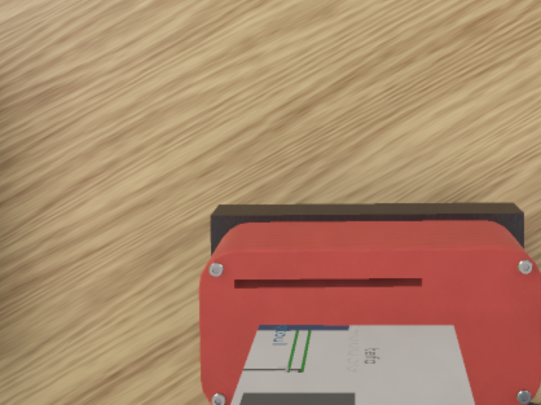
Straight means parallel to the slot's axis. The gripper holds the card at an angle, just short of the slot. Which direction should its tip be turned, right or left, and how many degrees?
Left, 2 degrees

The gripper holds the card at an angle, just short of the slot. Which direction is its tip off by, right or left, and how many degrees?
Right, 2 degrees

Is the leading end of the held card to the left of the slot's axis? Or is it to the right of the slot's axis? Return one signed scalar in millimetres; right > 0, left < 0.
8.1

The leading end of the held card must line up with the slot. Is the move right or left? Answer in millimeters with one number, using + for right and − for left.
-8.1

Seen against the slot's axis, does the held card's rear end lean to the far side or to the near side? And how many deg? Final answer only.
Far side, 2°

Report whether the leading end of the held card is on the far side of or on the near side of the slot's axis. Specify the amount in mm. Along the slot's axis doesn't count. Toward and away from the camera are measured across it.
Far side, 7.5 mm

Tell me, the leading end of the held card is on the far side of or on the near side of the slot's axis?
Far side

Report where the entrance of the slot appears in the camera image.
(328,283)

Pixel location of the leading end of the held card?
(356,326)

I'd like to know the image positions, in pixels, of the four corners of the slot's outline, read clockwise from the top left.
(234,279), (422,278), (422,286), (234,288)

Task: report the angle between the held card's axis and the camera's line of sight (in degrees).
22°

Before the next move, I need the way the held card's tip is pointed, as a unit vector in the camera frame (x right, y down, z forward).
[0.02, -0.10, 1.00]

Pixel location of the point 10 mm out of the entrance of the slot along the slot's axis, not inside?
(327,294)

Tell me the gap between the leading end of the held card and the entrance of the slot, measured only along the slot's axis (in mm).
14.7 mm

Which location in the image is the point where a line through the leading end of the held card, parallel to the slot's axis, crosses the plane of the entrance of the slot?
(355,308)

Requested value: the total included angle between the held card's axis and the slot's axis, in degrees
2°
